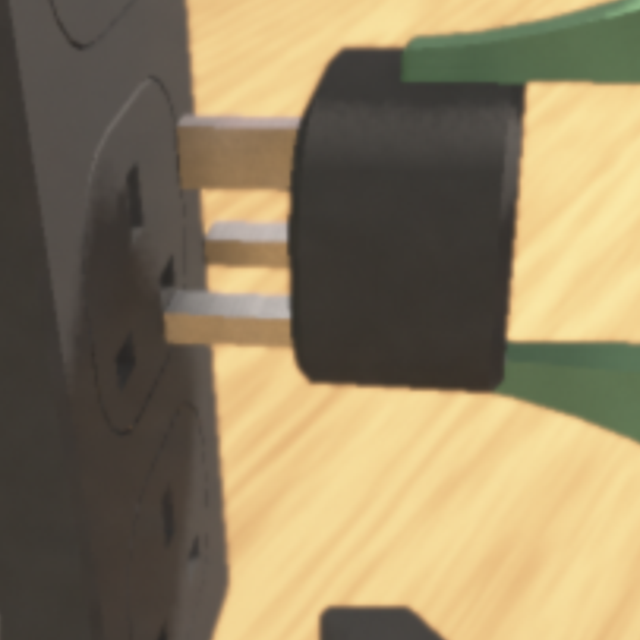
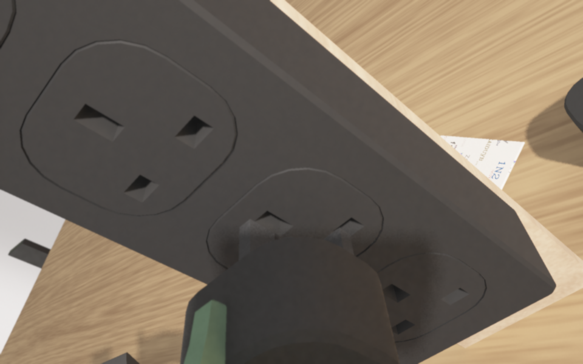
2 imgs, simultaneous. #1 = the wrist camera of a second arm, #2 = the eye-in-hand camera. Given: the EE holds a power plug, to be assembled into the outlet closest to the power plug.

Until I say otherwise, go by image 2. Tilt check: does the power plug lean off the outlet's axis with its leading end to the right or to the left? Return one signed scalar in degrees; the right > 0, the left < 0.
0.0
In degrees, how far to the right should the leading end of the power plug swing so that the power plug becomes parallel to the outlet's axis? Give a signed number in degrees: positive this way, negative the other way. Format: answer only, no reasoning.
0.0
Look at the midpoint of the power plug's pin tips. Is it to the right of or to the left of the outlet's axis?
Left
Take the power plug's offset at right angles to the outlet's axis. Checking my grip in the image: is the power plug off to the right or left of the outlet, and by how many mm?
Left, 4 mm
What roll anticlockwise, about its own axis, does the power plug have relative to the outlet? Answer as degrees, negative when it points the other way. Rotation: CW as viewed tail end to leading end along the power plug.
-1.7
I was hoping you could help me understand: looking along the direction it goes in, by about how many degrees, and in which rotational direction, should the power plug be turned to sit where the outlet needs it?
1.7° counterclockwise
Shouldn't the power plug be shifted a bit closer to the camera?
No
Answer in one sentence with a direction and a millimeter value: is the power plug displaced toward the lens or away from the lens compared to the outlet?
It is displaced 5 mm toward the lens.
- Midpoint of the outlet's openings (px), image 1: (140, 255)
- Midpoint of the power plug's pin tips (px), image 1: (183, 209)
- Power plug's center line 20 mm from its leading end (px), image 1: (340, 213)
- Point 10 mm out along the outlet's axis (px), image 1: (215, 258)
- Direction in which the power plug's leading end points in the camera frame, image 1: [-0.97, -0.08, 0.25]
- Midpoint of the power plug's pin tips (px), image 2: (278, 242)
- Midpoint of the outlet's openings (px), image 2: (294, 235)
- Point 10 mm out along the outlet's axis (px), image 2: (297, 264)
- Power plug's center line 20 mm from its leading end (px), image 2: (282, 308)
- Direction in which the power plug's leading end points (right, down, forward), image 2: [-0.06, -0.66, 0.75]
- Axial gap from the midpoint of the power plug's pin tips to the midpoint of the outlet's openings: 6 mm
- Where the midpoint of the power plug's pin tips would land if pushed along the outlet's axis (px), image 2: (277, 224)
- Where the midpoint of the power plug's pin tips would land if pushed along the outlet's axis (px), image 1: (136, 208)
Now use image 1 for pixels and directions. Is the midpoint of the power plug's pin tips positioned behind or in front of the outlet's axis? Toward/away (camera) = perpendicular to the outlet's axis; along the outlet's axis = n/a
In front
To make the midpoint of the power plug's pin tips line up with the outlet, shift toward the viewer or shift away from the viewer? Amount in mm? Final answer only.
Away, 2 mm
